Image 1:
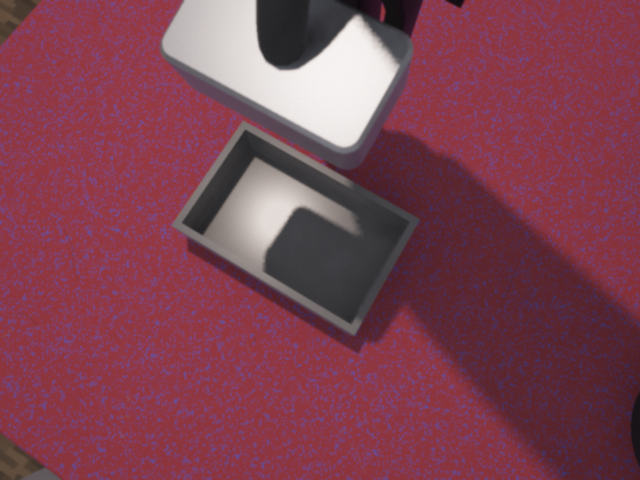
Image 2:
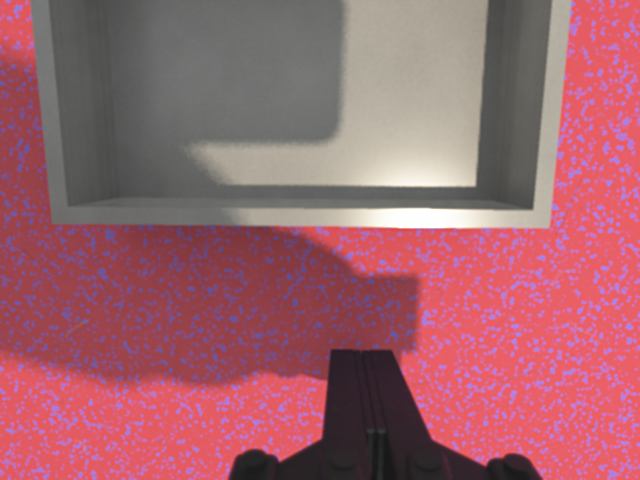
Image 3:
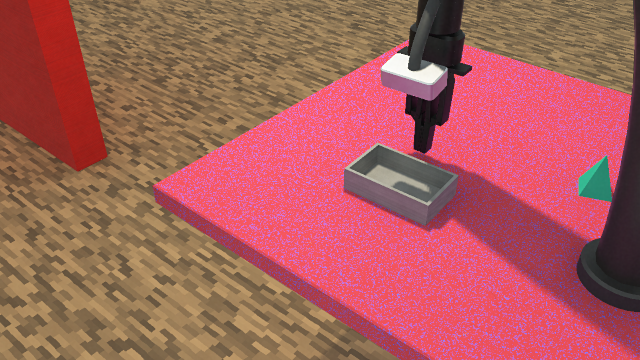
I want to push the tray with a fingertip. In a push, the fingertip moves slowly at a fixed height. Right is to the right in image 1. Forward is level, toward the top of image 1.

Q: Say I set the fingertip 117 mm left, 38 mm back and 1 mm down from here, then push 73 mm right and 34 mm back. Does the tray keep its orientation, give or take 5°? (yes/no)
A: yes
